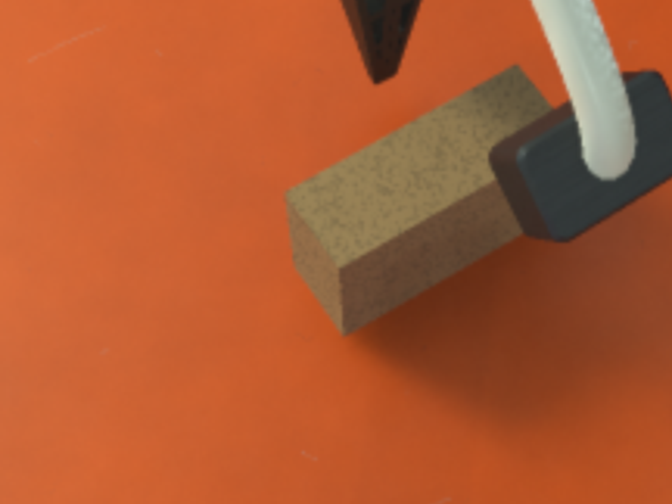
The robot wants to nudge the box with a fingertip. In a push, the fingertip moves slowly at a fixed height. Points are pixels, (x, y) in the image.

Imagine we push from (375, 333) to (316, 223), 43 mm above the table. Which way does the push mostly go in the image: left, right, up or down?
up

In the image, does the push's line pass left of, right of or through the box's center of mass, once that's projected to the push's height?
Left of it

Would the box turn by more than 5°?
Yes
